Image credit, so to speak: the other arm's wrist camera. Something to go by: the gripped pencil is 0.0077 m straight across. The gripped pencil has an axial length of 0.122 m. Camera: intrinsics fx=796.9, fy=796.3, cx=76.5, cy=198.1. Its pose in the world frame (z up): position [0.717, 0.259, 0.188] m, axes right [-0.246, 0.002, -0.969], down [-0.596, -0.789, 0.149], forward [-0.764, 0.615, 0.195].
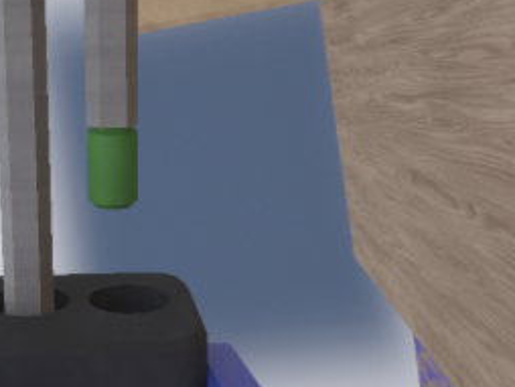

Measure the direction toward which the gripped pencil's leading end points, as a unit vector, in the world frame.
[-0.76, -0.63, 0.17]
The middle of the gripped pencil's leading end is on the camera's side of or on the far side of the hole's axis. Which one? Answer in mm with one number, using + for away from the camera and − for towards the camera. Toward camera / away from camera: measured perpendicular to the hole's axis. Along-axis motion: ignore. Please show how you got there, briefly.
Leading end at (112, 205), hole at (128, 298)
Gap along the axis ≈ 14.7 mm
Pushed straight in, it lands at (113, 297)
Its miss has a component of 1.2 px away from the camera
Scale that way ≈ 2.25 px/mm
Offset = 1.2 / 2.25 = 0.5 mm
So: 0.5
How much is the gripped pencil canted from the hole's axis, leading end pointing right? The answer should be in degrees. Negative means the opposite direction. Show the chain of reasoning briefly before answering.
Leading end at (112, 205)
20 mm back along its center line: (111, 71)
If it were straight, that would be at (111, 71)
The difference has a component of 0.1 px right
At about 6.89 px/mm, that's 0.1 / 6.89 = 0.0 mm
Its tail end leans asin(0.0 / 20) = 0° that way
So: 0
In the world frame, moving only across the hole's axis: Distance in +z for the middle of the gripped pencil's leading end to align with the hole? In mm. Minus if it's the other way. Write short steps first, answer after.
Move right ≈ 2.3 mm, along [-0.20, -0.02, -0.98]
Move away from the camera ≈ -0.6 mm, along [-0.62, 0.78, 0.11]
z: 2.3 × -0.98 + -0.6 × 0.11 = -2.3 mm
So: -2.3
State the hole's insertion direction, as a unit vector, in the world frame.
[-0.76, -0.63, 0.17]
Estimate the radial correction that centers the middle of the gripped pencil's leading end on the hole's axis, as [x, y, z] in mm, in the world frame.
[-0.1, -0.5, -2.3]
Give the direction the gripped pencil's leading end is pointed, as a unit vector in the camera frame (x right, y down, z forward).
[0.02, 0.97, 0.23]
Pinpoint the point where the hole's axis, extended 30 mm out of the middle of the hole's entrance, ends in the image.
(127, 104)
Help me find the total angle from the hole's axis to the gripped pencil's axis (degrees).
0°
